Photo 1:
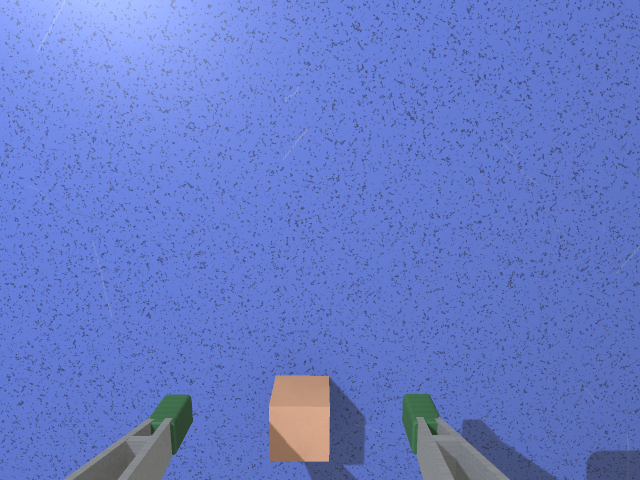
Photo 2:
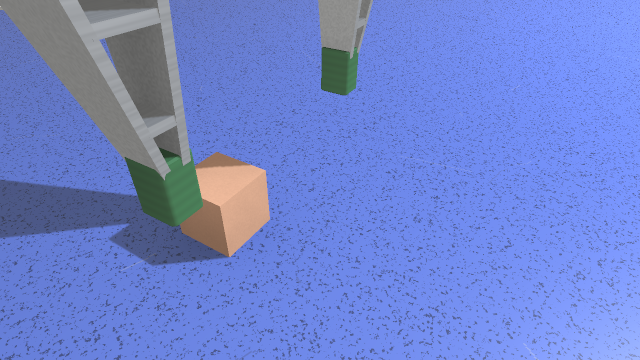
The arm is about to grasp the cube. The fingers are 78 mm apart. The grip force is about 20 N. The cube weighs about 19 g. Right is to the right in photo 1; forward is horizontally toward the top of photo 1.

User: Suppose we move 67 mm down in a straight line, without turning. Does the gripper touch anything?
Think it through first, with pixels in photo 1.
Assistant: Path of the gripper's tip: [297, 408] to [305, 335]
Height above the table: 58 mm to -9 mm
After 59 mm, a finger hits the table at [397, 331].
Answer: Yes.
